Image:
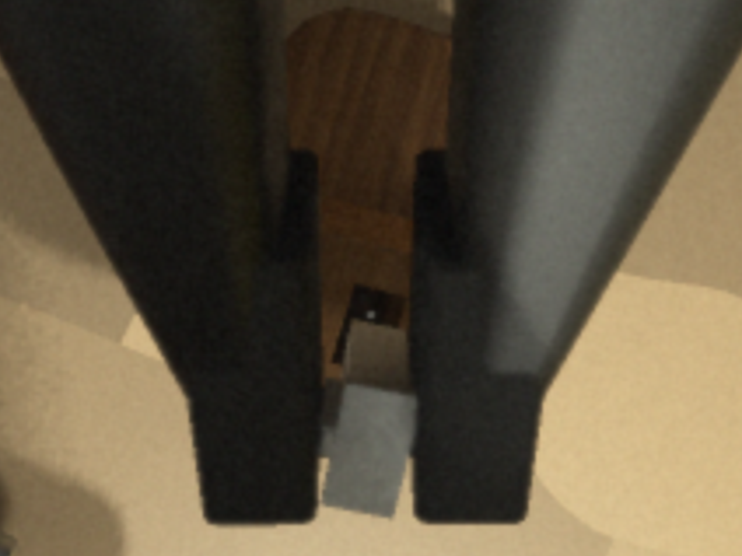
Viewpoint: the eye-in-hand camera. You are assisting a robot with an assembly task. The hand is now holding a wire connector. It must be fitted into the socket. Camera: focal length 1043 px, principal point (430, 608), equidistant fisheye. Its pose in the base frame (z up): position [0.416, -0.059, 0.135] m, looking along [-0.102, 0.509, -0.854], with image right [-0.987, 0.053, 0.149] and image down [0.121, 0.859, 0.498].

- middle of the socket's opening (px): (368, 330)
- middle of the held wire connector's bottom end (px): (369, 364)
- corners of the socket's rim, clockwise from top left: (355, 283), (408, 297), (382, 376), (330, 362)
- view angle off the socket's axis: 16 degrees
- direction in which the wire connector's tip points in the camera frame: [-0.06, -0.47, 0.88]
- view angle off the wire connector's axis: 15 degrees
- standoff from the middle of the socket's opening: 5.3 mm
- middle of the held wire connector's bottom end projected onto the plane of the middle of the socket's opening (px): (364, 349)
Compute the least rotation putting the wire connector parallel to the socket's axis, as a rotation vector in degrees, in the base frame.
[-2, -5, 0]
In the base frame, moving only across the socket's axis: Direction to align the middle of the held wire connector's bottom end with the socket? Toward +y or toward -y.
-y
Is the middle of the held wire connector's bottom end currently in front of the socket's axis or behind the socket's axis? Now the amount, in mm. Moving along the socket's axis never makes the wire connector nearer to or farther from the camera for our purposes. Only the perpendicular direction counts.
1.7 mm behind
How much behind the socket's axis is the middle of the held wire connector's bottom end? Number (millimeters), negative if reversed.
1.7
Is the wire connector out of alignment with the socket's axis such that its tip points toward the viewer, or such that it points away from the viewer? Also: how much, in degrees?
3 degrees away
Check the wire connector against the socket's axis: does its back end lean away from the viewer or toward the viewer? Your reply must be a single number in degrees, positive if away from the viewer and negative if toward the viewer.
-3
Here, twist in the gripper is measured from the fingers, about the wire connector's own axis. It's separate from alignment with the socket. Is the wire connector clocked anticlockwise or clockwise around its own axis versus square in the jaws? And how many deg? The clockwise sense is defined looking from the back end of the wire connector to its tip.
12 degrees clockwise
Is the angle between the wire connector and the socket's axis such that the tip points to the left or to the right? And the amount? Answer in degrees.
4 degrees right
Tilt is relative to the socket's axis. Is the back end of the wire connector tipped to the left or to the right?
left
